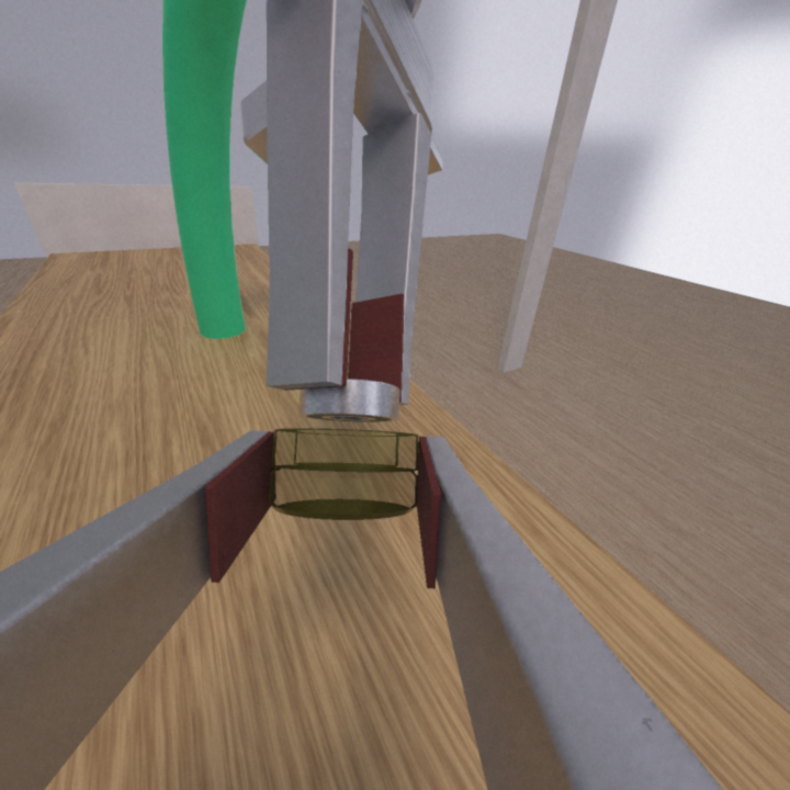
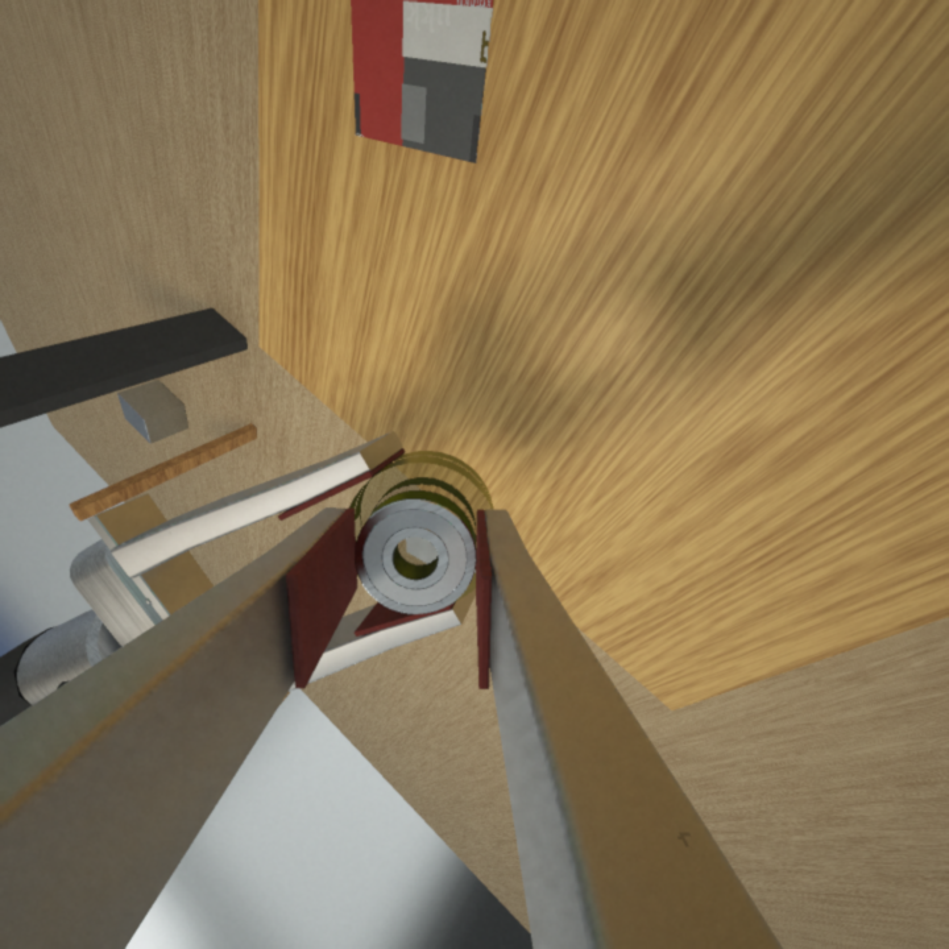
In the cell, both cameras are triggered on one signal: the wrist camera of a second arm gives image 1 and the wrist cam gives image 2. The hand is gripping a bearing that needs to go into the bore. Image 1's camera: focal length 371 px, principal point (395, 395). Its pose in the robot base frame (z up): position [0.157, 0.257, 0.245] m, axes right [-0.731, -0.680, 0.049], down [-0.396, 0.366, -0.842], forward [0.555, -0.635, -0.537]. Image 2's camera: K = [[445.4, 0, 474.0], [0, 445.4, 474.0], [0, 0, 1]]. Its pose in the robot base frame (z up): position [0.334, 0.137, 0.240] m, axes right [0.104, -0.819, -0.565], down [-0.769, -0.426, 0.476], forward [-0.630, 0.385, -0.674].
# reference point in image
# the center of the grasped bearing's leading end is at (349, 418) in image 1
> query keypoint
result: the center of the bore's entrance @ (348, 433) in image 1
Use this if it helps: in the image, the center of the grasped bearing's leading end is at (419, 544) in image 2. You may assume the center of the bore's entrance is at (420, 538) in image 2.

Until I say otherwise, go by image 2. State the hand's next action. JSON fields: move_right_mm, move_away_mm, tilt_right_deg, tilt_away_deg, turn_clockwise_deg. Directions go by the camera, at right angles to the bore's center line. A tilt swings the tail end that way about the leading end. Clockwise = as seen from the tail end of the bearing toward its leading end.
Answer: {"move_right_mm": -0.1, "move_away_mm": -0.1, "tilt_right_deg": 0, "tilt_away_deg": 0, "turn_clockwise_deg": 0}
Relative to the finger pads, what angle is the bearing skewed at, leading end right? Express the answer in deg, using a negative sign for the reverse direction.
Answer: 0
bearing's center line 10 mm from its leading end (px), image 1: (350, 388)
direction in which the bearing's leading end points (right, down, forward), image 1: [-0.03, 0.99, -0.15]
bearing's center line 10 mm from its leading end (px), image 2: (415, 558)
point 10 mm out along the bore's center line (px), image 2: (417, 551)
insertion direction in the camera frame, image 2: [-0.01, -0.21, 0.98]
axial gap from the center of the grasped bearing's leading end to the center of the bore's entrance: 4.9 mm
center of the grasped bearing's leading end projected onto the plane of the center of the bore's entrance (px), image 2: (421, 538)
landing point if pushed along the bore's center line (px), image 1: (348, 433)
